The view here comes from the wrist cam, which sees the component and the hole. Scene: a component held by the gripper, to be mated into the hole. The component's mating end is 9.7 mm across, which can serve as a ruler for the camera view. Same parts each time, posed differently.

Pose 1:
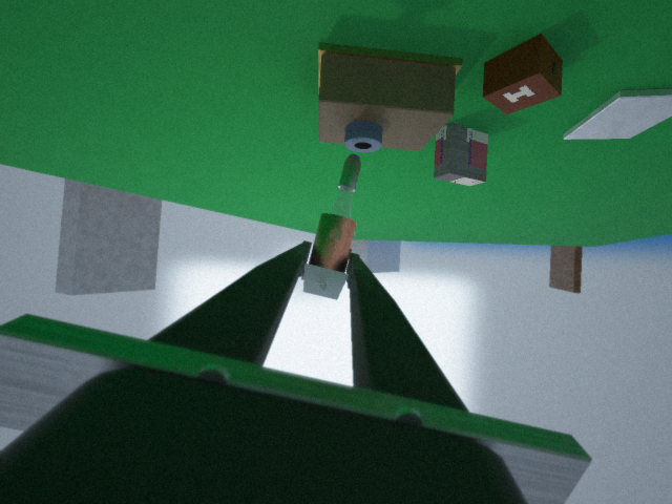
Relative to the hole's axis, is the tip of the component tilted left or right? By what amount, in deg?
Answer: 10 deg right

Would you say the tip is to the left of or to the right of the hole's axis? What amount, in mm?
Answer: 4.2 mm left

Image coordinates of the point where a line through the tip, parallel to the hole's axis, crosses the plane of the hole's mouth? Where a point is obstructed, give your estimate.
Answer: (355, 144)

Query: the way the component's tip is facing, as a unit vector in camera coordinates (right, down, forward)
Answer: [0.24, -0.97, 0.08]

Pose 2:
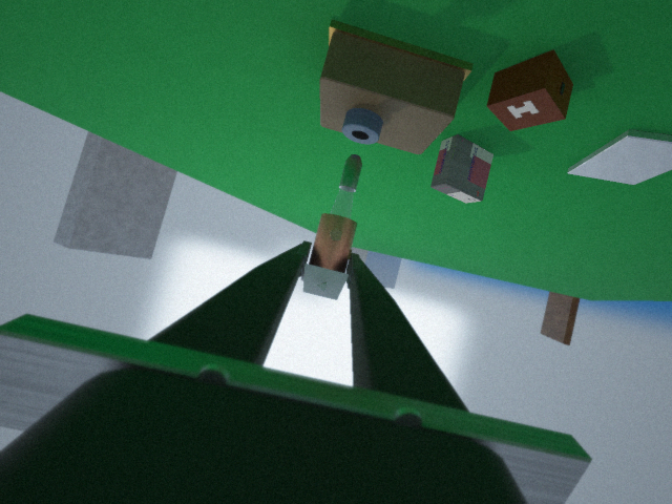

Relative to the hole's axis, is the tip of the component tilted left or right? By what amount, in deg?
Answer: 0 deg

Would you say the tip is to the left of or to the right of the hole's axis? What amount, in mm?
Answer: 0.7 mm right

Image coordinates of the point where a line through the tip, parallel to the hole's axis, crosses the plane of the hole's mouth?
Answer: (360, 137)

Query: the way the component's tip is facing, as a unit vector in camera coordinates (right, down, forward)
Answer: [0.25, -0.97, 0.07]

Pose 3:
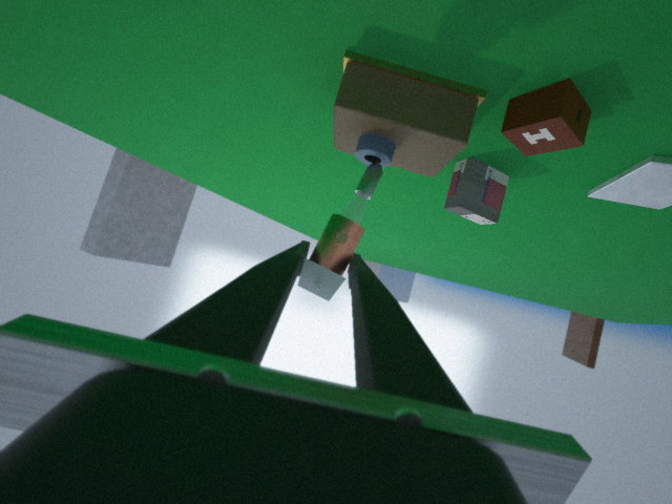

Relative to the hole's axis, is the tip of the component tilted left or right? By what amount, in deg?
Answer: 11 deg right

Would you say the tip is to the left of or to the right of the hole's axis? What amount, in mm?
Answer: 3.6 mm right

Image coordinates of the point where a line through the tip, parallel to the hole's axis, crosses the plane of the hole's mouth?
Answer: (378, 161)

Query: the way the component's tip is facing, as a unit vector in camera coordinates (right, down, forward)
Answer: [0.45, -0.89, 0.08]

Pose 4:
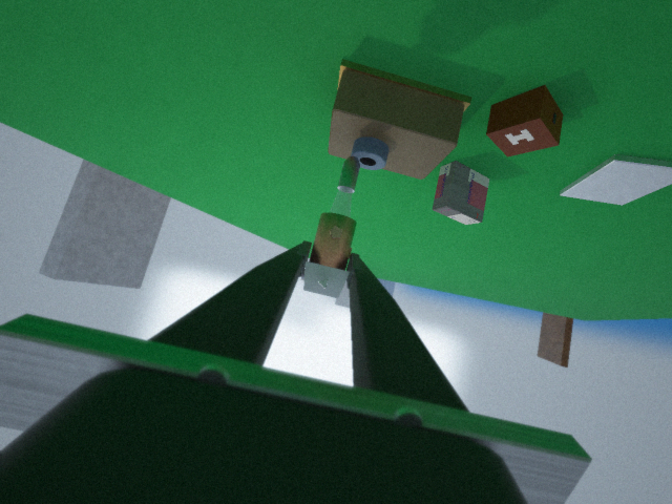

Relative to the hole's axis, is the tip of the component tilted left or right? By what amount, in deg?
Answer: 0 deg

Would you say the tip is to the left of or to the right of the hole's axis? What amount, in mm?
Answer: 8.5 mm left

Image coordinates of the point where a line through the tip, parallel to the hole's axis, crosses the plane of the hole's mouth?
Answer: (354, 155)

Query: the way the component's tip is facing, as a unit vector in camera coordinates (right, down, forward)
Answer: [0.23, -0.96, 0.14]

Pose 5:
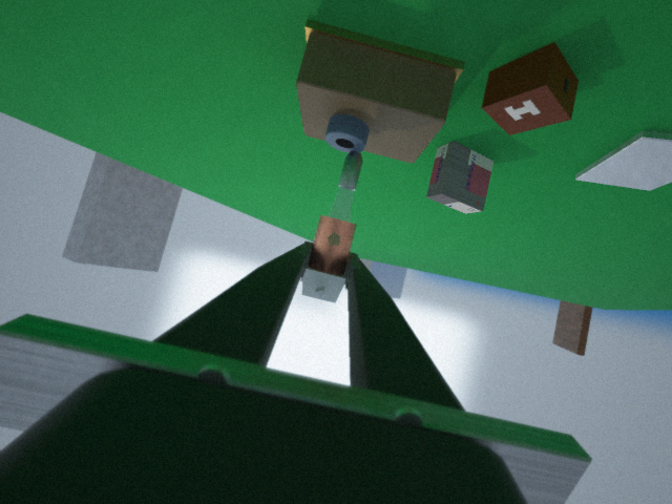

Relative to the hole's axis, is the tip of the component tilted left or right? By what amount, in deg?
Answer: 0 deg

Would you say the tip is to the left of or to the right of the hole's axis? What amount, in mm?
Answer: 6.8 mm right

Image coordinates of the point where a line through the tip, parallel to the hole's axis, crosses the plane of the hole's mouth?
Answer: (356, 151)

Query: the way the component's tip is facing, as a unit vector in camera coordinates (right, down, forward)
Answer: [0.25, -0.97, -0.08]

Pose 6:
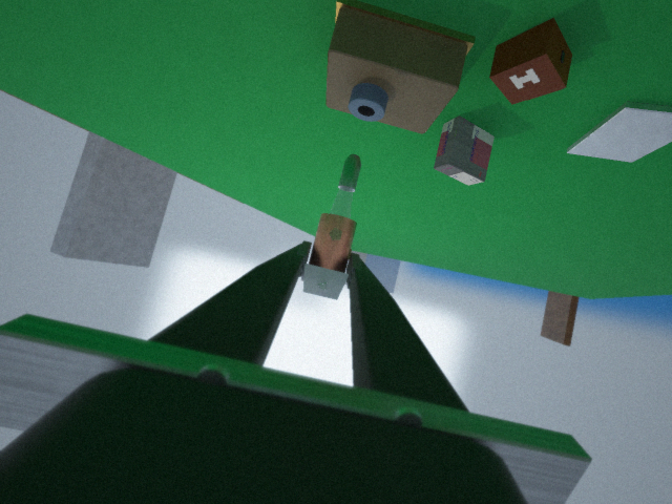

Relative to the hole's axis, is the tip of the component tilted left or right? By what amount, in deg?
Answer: 0 deg

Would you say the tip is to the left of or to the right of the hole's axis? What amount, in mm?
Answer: 0.0 mm

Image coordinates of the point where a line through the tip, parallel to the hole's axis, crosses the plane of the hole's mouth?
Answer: (366, 111)

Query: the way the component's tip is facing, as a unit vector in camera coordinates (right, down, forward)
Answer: [0.24, -0.97, 0.08]

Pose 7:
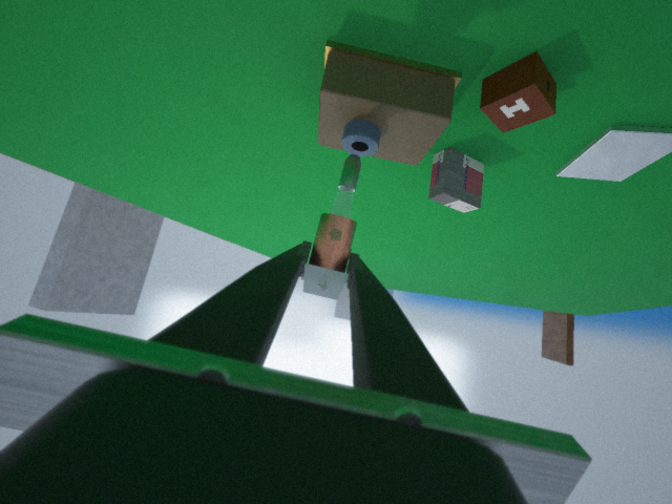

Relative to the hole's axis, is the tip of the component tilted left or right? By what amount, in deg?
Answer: 4 deg right

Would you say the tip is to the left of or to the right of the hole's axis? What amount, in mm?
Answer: 1.9 mm left

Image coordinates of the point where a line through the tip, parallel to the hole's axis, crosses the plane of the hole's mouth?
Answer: (356, 145)

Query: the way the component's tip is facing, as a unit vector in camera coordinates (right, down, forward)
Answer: [0.24, -0.97, 0.08]

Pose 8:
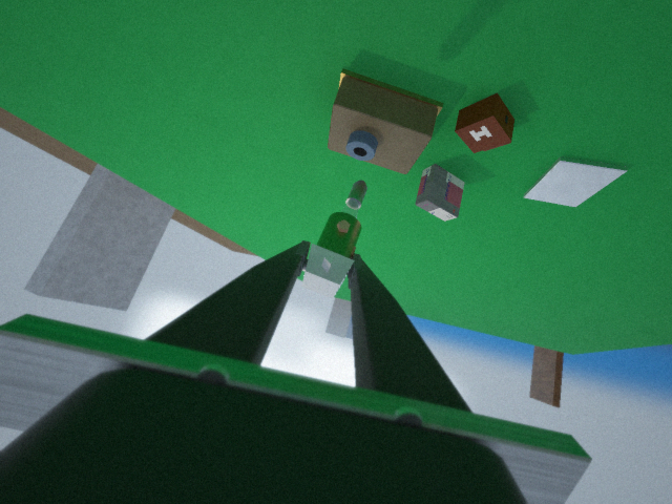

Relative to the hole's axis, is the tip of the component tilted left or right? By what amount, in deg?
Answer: 5 deg right

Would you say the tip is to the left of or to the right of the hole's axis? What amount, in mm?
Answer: 7.3 mm right

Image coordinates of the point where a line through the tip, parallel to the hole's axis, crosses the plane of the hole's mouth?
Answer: (372, 147)

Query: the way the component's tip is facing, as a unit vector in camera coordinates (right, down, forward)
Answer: [0.31, -0.78, 0.54]
